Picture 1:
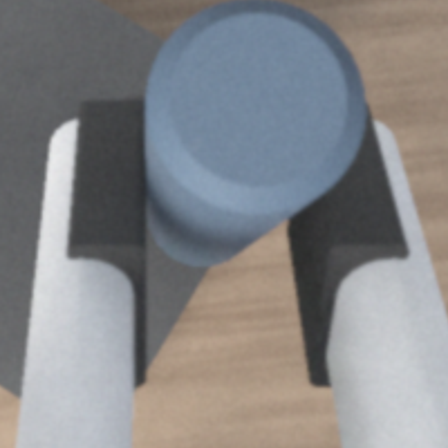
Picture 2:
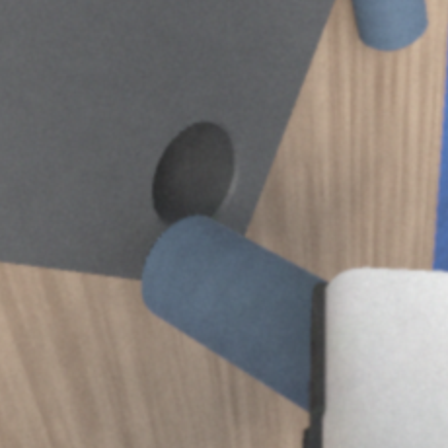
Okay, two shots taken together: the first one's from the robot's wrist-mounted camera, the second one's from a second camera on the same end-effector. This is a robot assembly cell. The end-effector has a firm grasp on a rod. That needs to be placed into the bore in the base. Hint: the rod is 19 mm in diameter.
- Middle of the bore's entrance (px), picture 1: (149, 149)
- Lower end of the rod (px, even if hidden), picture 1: (201, 211)
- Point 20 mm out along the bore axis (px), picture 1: (146, 128)
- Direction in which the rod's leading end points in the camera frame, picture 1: [0.00, 0.19, 0.98]
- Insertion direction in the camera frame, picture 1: [0.03, 0.19, 0.98]
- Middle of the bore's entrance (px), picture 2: (197, 178)
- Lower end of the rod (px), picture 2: (176, 262)
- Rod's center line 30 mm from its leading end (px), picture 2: (307, 340)
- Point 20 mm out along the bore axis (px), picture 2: (281, 218)
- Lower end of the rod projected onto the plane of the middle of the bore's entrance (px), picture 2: (150, 248)
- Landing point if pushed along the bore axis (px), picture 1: (200, 215)

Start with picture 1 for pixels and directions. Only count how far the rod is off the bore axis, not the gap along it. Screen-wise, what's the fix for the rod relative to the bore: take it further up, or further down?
Take it further up on the screen.

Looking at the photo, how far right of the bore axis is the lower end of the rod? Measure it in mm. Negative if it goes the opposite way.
9.1

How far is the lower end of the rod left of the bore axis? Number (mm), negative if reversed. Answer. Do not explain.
-9.1

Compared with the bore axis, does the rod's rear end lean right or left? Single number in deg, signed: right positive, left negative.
2

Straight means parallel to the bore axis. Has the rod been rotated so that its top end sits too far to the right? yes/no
yes

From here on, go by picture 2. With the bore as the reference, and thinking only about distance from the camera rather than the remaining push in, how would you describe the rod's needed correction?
Further from the camera
